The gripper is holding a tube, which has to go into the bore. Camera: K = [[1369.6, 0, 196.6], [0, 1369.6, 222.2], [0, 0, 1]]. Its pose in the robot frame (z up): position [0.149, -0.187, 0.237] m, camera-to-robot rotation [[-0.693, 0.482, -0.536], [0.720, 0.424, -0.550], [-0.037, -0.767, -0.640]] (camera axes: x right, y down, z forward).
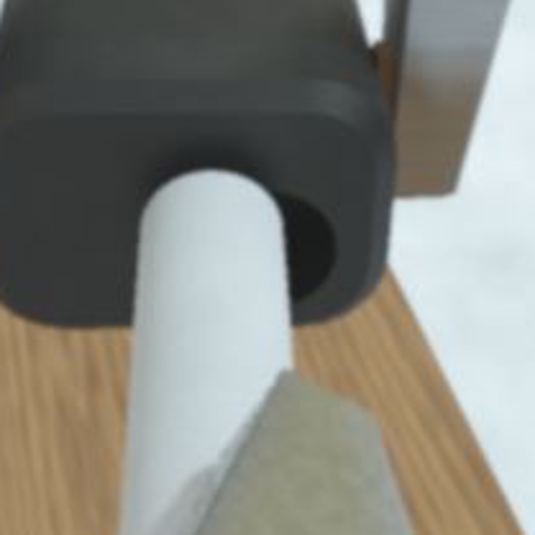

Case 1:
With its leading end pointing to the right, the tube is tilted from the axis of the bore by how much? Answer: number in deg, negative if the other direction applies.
1.1
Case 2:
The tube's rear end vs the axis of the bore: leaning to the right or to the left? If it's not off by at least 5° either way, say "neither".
neither
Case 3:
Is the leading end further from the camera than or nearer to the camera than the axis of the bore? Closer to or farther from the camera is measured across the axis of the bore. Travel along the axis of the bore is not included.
Nearer
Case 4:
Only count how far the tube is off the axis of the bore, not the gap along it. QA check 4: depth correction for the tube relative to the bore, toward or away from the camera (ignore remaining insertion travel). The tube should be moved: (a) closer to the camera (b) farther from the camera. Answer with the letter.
b
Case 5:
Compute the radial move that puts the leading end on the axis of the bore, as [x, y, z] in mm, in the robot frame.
[-2.9, 3.7, -4.2]
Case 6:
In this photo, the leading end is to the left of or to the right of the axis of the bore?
Left
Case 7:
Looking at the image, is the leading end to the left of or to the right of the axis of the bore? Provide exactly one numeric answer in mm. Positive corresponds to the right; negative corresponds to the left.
-4.5
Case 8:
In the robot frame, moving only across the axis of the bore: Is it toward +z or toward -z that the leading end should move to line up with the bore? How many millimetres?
-z, 4.2 mm
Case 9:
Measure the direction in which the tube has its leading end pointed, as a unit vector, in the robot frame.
[-0.72, -0.69, -0.11]
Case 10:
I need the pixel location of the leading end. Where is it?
(211, 231)
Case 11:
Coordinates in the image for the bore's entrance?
(266, 252)
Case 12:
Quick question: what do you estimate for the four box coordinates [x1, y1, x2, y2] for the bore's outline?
[196, 192, 336, 308]
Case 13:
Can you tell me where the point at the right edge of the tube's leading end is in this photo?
(281, 227)
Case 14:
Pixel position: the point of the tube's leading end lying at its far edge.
(216, 288)
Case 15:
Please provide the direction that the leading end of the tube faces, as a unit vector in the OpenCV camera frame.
[0.01, -0.55, 0.83]
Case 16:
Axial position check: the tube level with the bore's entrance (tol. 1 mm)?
No
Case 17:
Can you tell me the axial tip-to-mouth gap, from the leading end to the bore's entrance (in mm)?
2.9 mm
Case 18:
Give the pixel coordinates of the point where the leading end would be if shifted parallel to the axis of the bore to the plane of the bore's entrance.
(210, 213)
